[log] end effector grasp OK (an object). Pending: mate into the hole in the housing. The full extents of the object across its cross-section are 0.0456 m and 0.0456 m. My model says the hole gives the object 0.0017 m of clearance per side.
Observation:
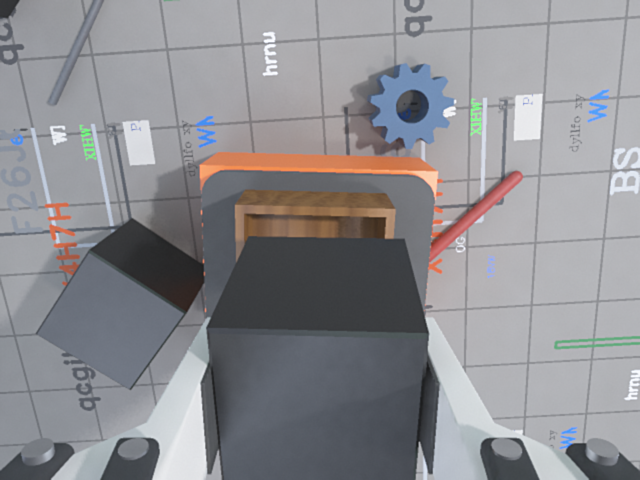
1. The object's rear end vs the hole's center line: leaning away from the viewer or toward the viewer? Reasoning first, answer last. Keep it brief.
Leading end at [326, 304]
50 mm back along its center line: [317, 417]
If it were straight, that would be at [328, 399]
The difference has a component of 19.9 px away from the viewer
At about 3.92 px/mm, that's 19.9 / 3.92 = 5.1 mm
Its rear end leans asin(5.1 / 50) = 6° that way, so its leading end points toward the viewer
Final answer: Away
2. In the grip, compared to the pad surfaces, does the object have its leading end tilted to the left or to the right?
Right
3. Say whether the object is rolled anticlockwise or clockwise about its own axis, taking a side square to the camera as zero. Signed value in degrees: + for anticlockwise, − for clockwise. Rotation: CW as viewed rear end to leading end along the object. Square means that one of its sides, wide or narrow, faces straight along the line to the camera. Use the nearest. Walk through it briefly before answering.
Across its leading end, its midline runs from [255, 302] to [397, 305]
Square to the camera, that would run from [255, 298] to [396, 309]
So it's rolled about 4° anticlockwise
Final answer: 4
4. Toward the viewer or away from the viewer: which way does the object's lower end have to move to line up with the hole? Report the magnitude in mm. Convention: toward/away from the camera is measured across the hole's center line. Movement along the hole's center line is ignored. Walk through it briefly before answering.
Leading end at [326, 304], hole at [313, 281]
Gap along the axis ≈ 25.1 mm
Pushed straight in, it lands at [325, 275]
Its miss has a component of 6.7 px toward the viewer
Scale that way ≈ 2.62 px/mm
Offset = 6.7 / 2.62 = 2.6 mm
Final answer: Away, 2.6 mm
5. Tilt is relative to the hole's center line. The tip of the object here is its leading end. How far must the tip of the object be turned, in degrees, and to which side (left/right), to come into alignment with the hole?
3 degrees, left
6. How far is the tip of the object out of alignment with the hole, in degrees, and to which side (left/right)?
3 degrees, right
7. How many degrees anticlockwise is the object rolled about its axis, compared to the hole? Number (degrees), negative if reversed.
2
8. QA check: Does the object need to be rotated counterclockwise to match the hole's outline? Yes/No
No
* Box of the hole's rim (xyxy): [243, 213, 386, 344]
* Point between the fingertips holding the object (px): [319, 356]
